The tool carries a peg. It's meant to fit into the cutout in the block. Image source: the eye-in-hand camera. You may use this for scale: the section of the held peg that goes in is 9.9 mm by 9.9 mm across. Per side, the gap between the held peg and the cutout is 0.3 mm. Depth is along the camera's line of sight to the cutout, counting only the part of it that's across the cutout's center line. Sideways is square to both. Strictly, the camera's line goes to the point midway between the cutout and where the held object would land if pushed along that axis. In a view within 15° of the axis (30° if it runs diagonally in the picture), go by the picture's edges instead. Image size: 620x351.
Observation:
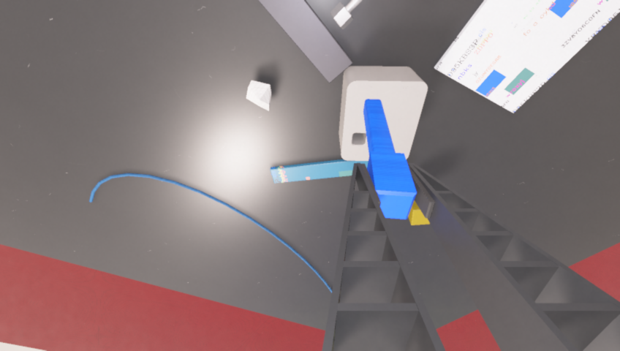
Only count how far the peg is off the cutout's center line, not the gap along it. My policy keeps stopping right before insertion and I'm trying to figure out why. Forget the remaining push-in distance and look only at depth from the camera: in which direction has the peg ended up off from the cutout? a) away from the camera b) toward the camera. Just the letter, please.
b
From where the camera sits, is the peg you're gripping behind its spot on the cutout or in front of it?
In front
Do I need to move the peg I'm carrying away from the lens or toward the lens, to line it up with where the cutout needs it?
I need to move it away from the lens.
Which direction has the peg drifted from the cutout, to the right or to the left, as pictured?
It has drifted to the right.
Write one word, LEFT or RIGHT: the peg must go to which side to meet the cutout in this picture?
LEFT
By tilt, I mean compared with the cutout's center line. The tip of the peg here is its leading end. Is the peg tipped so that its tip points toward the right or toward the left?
Its tip points toward the right.
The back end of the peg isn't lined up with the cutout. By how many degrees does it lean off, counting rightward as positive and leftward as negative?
-4°
